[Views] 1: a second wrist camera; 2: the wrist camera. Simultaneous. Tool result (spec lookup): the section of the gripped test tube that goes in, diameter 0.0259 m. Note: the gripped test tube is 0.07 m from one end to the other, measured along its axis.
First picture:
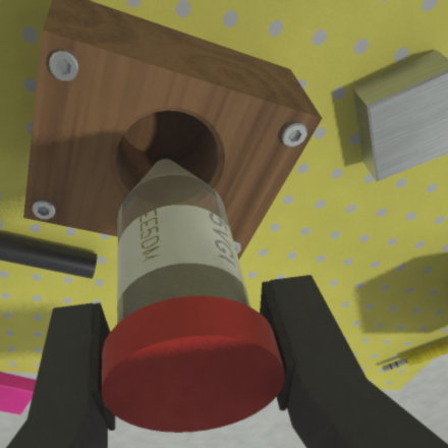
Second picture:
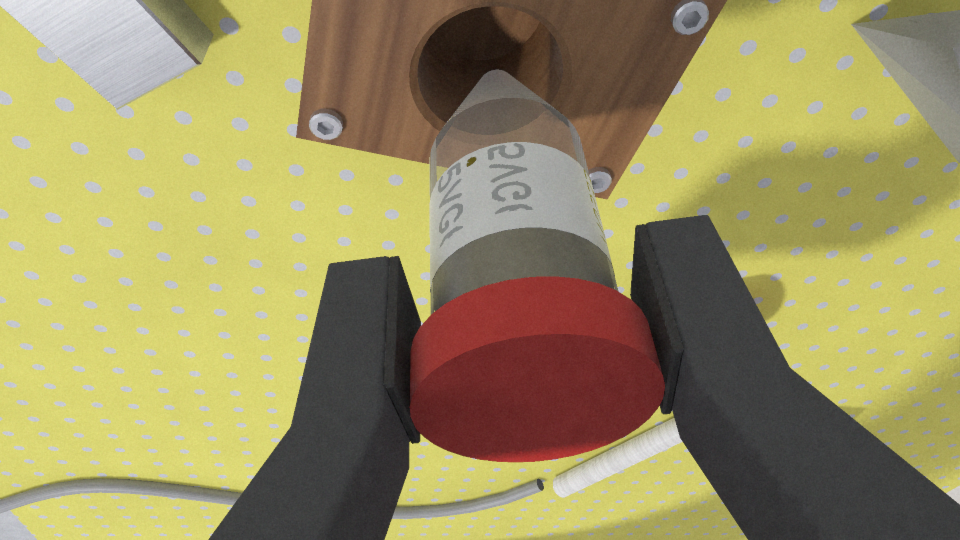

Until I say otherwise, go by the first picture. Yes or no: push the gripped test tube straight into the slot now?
Yes. It's lined up and straight, so slide it straight in.
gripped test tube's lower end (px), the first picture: (165, 169)
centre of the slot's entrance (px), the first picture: (167, 164)
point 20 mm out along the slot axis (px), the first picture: (173, 208)
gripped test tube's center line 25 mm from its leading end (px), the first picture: (172, 227)
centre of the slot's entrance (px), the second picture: (491, 80)
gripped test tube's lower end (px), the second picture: (496, 84)
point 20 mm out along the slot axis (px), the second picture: (498, 145)
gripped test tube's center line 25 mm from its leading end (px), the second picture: (507, 169)
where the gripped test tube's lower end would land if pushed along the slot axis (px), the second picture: (495, 78)
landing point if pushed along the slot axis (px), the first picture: (164, 165)

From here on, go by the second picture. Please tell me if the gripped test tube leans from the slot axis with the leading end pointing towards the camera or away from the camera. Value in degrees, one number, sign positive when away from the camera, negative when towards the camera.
0

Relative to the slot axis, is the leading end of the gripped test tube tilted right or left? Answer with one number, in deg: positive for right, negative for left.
0
